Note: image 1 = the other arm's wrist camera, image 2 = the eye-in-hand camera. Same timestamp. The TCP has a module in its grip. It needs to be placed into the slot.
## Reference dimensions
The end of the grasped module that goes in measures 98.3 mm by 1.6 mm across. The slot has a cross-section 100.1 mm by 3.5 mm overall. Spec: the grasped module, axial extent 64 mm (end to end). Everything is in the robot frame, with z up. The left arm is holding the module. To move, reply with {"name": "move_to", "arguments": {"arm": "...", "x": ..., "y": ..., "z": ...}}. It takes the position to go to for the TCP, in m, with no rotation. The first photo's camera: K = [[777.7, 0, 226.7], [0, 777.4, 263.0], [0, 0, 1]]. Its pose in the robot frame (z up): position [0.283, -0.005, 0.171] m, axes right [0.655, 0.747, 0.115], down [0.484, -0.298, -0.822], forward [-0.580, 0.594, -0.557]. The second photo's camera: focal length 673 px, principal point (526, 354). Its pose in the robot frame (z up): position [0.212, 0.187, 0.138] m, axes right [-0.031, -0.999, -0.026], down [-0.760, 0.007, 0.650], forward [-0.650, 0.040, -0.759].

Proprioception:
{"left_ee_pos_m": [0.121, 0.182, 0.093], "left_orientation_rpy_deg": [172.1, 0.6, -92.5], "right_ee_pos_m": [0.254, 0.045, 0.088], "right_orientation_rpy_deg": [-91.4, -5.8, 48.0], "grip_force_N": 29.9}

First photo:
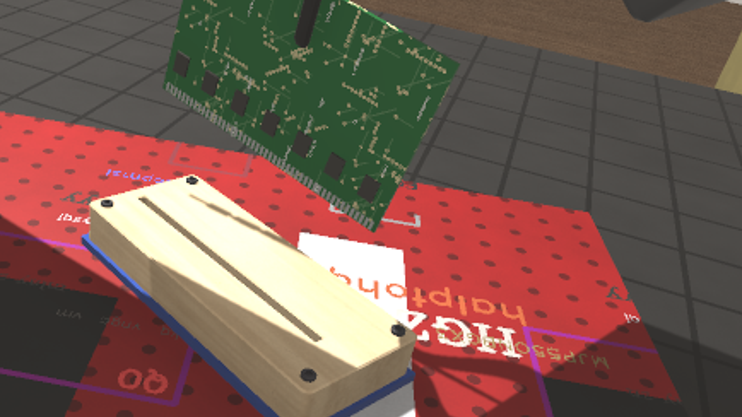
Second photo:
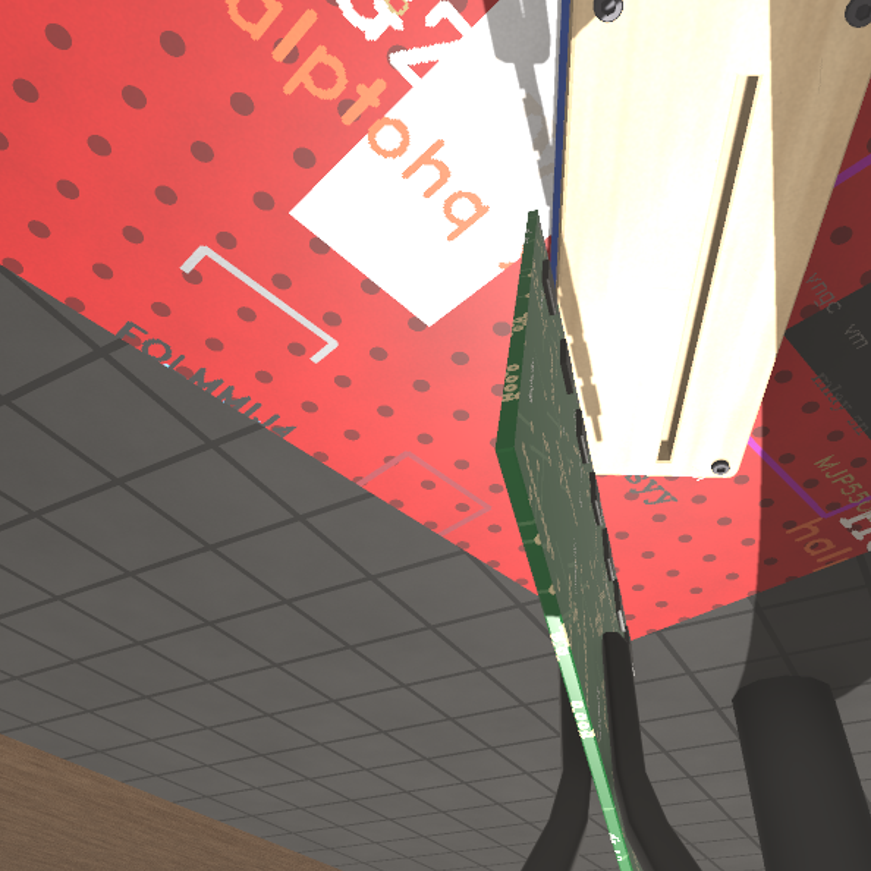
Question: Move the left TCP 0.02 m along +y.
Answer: {"name": "move_to", "arguments": {"arm": "left", "x": 0.121, "y": 0.202, "z": 0.093}}
